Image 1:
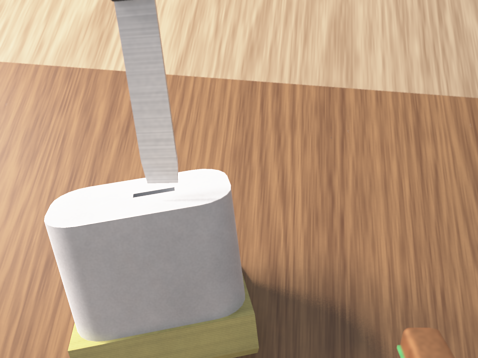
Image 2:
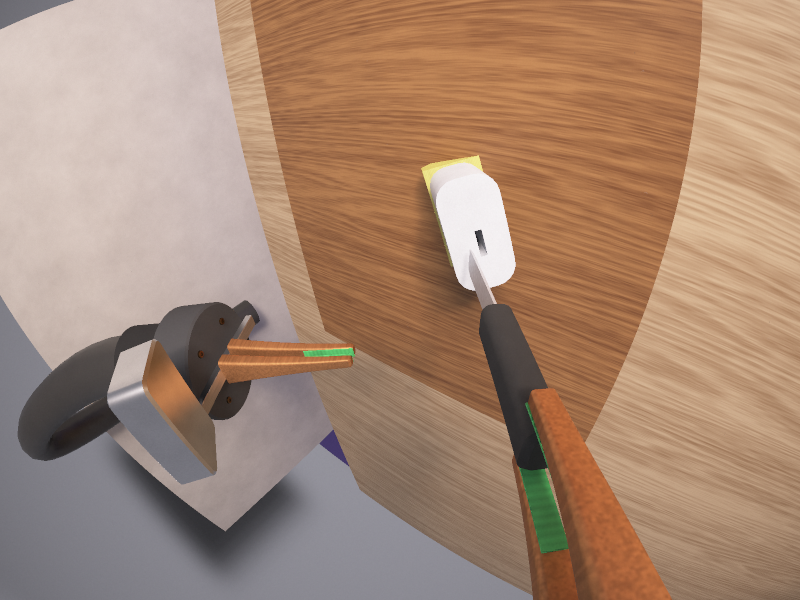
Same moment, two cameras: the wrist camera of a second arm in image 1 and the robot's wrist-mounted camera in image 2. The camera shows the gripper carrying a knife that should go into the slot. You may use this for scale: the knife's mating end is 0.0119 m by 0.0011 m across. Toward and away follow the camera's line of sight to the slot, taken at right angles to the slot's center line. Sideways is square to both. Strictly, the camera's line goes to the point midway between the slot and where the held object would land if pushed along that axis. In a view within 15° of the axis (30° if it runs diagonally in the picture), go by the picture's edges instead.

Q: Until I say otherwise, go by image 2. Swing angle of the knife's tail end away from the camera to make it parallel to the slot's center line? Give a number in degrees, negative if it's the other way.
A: -2

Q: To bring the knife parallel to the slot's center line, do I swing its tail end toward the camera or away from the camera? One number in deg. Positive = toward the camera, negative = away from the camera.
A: 2

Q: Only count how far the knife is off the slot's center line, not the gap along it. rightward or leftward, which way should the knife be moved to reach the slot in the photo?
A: rightward

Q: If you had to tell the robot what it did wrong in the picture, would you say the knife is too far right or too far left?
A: I'd say it's too far left.

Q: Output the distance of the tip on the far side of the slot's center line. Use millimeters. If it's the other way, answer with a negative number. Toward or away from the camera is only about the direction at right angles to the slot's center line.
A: 2.3

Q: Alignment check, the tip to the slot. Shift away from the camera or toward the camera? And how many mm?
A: toward, 2.3 mm

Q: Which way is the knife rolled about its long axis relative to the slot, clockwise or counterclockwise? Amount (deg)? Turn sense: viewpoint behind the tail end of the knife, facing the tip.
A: clockwise, 18°
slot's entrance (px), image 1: [153, 192]
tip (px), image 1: [162, 183]
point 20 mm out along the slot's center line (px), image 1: [142, 136]
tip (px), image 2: [469, 258]
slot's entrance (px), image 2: [481, 243]
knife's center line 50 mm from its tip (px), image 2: [490, 311]
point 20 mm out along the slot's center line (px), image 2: [489, 257]
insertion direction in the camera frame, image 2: [-0.01, -0.46, 0.89]
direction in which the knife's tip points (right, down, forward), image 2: [-0.01, -0.49, 0.87]
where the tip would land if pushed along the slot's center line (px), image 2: [467, 254]
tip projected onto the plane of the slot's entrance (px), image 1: [166, 199]
